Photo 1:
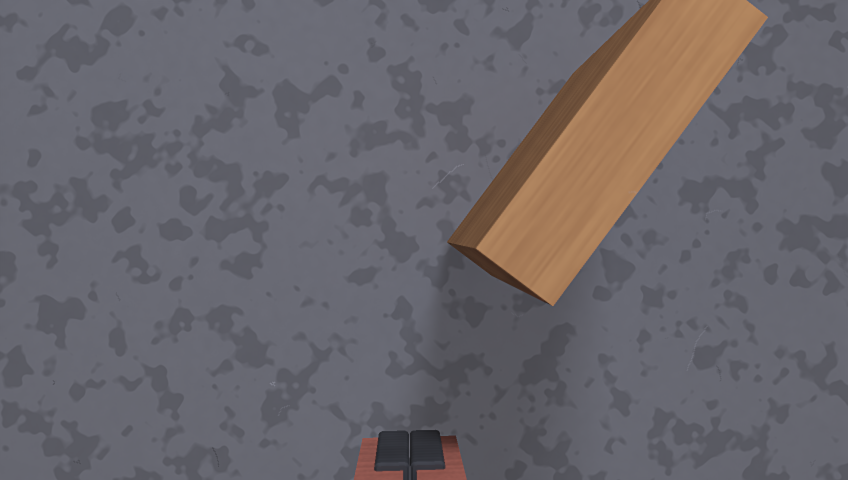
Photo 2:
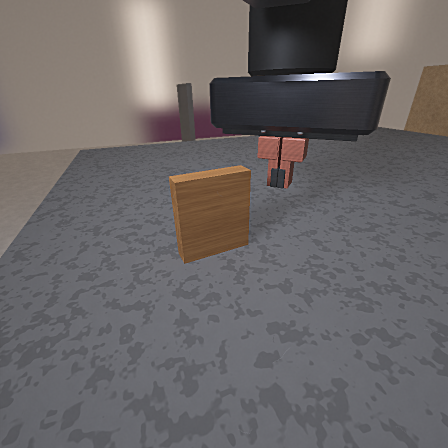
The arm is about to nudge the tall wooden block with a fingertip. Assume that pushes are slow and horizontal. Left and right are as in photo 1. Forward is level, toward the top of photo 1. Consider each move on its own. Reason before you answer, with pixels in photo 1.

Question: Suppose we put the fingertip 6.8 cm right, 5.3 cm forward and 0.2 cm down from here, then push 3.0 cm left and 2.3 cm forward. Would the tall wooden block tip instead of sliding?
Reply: Center of mass: (565, 158)
Path: (697, 250) to (570, 154)
The push is 4.5 cm up, and the edge of the base is 0.9 cm past the center of mass.
Tipping takes table friction over about 0.2, and most tables have more.
Answer: Yes

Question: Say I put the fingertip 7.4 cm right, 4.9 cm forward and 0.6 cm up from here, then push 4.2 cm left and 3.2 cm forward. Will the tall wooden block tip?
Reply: Center of mass: (565, 158)
Path: (742, 271) to (554, 128)
The push is 5.3 cm up, and the edge of the base is 0.9 cm past the center of mass.
Tipping takes table friction over about 0.2, and most tables have more.
Answer: Yes
